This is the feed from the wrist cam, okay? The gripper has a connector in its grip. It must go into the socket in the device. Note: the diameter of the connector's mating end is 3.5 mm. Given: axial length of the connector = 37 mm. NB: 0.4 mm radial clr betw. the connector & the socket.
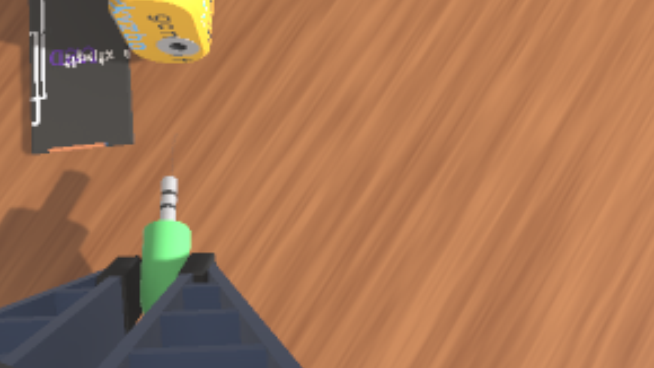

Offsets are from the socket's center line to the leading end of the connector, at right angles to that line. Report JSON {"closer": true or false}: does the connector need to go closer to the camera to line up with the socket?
{"closer": true}
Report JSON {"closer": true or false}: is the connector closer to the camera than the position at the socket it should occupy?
{"closer": false}
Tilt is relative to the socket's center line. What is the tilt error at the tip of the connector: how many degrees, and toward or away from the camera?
17° away from the camera
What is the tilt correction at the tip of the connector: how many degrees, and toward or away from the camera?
17° toward the camera
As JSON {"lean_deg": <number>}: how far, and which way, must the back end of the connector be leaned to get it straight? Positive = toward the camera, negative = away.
{"lean_deg": -17}
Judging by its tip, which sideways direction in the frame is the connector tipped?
Left
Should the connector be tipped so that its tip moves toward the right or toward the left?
Its tip should move toward the right.
